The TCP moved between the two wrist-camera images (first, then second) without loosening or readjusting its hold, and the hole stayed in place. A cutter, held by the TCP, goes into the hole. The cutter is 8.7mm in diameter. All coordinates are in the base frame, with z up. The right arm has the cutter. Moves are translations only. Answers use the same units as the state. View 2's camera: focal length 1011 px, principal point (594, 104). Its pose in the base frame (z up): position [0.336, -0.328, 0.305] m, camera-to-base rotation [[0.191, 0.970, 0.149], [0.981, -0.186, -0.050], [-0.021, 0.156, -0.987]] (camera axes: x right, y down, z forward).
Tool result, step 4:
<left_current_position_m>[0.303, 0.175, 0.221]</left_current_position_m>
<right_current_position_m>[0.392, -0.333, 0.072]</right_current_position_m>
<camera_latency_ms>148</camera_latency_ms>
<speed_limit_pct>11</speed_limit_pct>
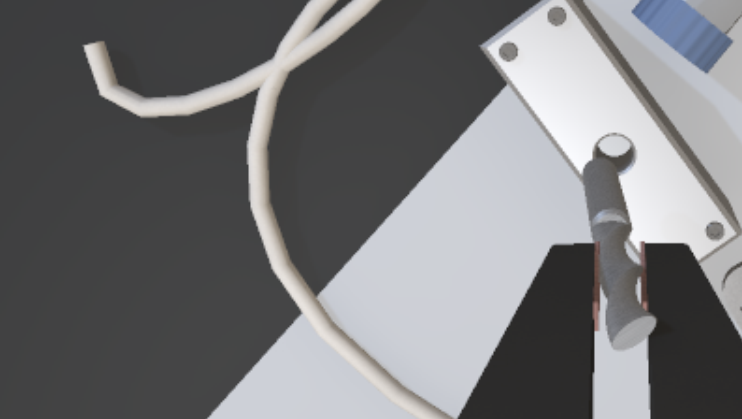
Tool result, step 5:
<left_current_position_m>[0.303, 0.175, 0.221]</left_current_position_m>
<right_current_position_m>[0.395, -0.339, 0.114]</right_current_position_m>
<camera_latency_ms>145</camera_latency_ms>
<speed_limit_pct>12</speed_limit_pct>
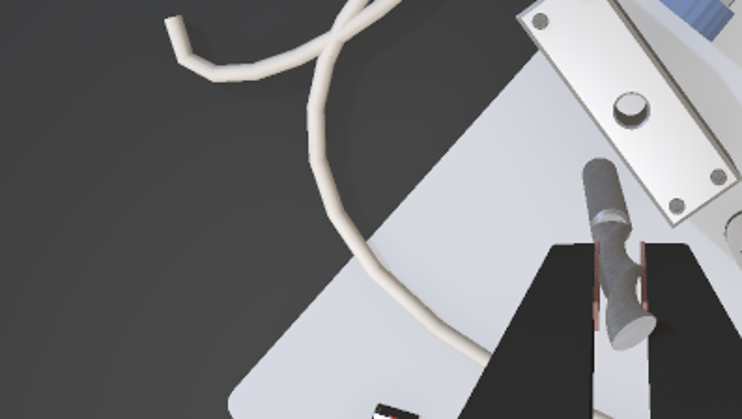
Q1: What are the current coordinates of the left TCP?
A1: [0.303, 0.175, 0.221]
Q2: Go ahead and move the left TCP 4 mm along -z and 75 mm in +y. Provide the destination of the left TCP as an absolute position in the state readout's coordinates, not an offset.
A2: [0.303, 0.250, 0.217]
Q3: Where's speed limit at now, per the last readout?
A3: 12%
